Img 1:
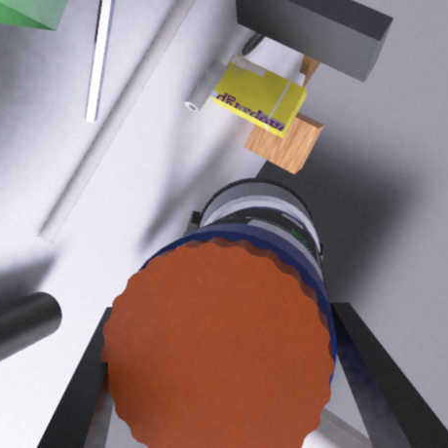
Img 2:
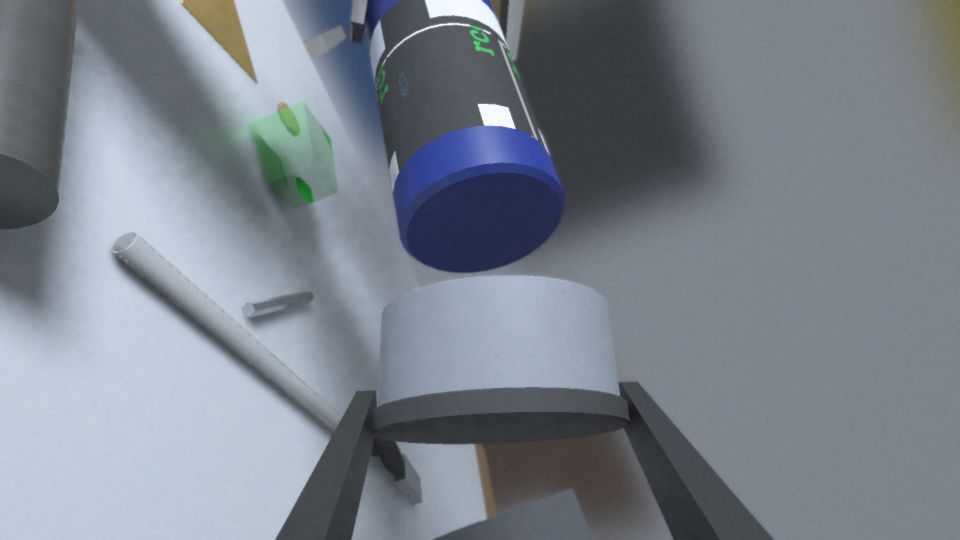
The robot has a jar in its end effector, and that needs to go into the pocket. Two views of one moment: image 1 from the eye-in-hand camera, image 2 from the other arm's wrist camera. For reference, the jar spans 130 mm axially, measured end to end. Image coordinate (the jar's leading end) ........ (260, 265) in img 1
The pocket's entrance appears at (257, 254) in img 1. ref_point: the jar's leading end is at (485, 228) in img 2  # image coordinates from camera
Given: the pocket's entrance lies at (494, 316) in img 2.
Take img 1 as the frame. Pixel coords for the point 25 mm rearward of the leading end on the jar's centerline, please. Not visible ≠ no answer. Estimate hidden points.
(255, 275)
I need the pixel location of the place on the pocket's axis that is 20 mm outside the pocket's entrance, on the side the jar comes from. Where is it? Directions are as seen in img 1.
(258, 269)
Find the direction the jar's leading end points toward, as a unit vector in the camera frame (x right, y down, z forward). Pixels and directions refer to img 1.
[0.18, -0.01, 0.98]
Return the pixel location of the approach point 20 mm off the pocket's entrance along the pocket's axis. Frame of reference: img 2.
(491, 254)
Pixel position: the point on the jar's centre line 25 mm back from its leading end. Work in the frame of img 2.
(470, 172)
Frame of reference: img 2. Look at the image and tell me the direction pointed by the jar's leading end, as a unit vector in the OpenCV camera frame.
[0.21, 0.82, -0.53]
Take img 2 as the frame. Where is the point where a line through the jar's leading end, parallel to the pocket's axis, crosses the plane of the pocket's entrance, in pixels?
(489, 323)
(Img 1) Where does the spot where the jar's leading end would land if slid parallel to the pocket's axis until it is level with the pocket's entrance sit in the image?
(258, 242)
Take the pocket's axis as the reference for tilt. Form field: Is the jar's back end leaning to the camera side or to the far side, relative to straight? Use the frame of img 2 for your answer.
The back end leans 10° to the far side.
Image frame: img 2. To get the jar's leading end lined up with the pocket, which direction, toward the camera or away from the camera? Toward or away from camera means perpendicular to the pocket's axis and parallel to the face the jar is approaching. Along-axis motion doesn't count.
Toward
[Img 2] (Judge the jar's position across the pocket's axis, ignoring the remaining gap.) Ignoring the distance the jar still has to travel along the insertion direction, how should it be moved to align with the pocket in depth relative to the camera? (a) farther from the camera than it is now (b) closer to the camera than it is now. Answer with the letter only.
b
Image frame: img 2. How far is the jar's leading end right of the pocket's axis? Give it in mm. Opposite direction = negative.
-1.7
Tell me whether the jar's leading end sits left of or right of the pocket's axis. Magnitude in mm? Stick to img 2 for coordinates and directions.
Left, 1.7 mm
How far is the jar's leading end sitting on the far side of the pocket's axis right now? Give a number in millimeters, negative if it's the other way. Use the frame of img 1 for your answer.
-6.8
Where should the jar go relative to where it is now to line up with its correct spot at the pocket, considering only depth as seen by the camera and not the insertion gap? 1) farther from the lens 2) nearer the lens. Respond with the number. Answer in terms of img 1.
1
